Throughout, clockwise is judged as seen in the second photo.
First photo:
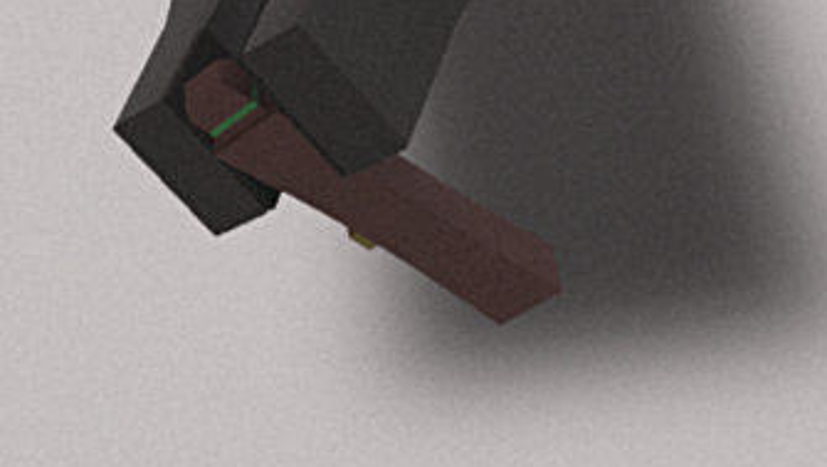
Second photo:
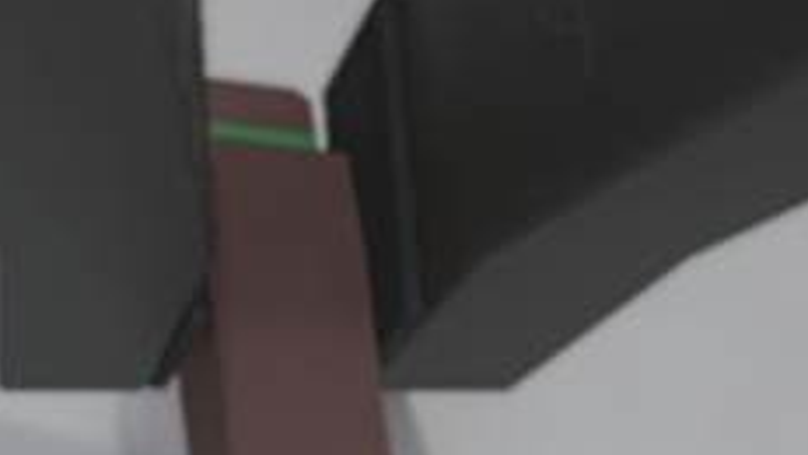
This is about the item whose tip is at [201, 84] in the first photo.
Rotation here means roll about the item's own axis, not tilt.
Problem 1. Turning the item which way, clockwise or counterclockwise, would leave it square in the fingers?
Counterclockwise
